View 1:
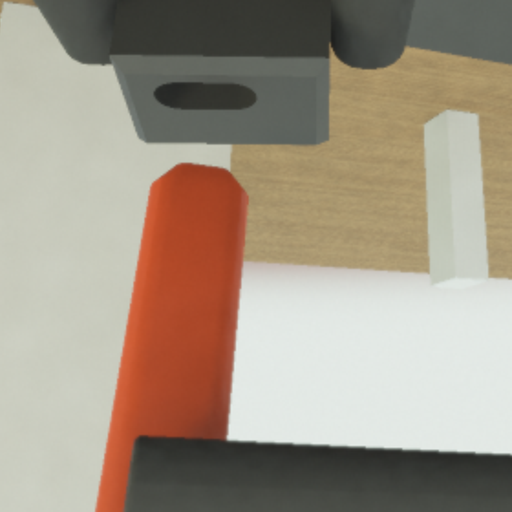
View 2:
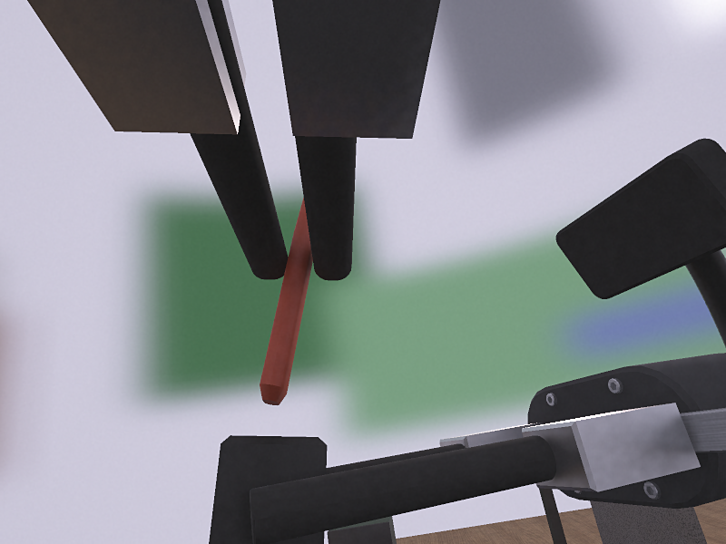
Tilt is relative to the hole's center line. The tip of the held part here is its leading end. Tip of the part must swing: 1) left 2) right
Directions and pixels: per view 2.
2
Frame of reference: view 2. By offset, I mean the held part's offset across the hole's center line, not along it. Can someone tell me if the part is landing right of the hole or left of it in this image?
It's landing left of it.
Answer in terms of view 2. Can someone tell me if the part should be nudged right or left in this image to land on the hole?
It should be nudged right.
